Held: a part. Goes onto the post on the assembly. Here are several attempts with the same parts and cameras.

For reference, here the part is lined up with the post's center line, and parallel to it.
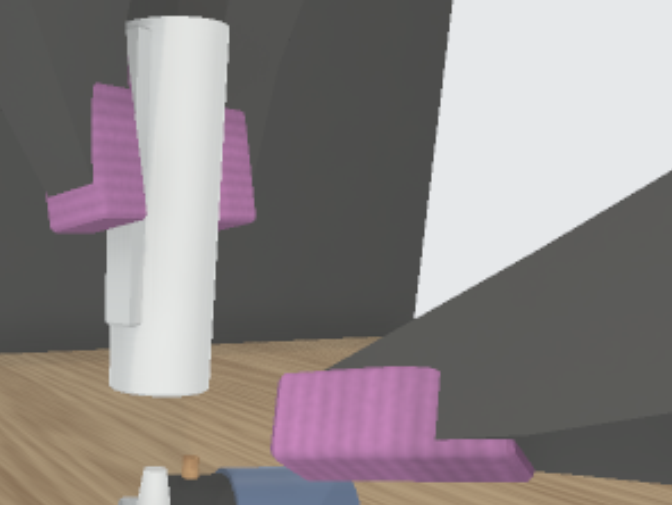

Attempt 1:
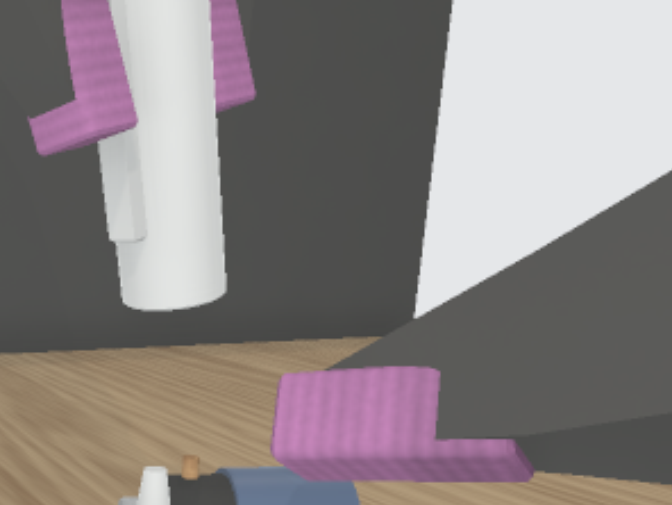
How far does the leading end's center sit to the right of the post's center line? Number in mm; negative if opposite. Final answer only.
2
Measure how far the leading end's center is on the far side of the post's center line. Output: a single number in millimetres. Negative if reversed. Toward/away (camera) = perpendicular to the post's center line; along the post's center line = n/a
-1
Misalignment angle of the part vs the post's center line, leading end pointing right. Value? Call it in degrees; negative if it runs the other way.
7
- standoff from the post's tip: 25 mm
